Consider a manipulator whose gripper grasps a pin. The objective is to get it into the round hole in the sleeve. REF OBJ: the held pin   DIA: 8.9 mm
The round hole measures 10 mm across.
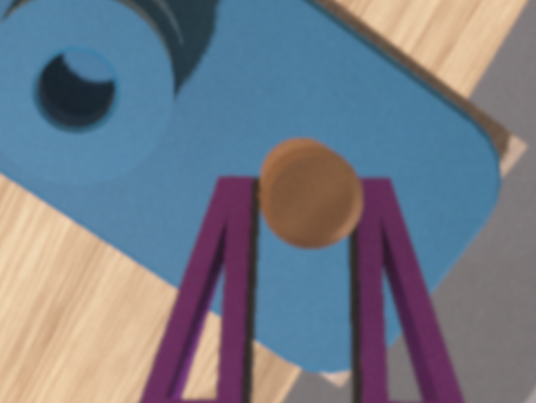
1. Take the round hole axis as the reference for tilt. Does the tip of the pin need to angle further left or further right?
Further left

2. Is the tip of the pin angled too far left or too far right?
Too far right

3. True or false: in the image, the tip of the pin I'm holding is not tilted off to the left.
True

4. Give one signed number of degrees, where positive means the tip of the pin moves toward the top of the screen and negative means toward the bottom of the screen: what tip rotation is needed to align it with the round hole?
10.9

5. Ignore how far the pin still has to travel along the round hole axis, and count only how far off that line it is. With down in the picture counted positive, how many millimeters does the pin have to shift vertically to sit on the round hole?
-4.1 mm

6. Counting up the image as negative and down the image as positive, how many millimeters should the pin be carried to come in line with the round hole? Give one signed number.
-4.1 mm

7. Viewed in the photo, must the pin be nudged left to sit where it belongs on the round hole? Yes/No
Yes
